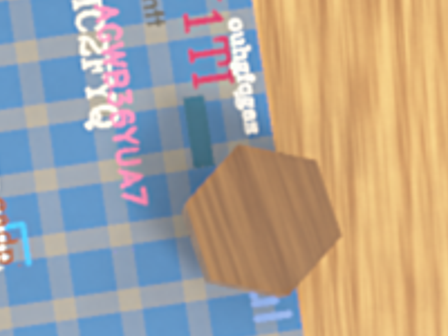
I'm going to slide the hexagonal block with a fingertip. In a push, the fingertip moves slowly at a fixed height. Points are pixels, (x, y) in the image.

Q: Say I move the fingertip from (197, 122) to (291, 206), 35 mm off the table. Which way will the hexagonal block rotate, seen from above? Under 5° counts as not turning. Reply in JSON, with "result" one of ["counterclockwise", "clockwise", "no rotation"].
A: {"result": "clockwise"}
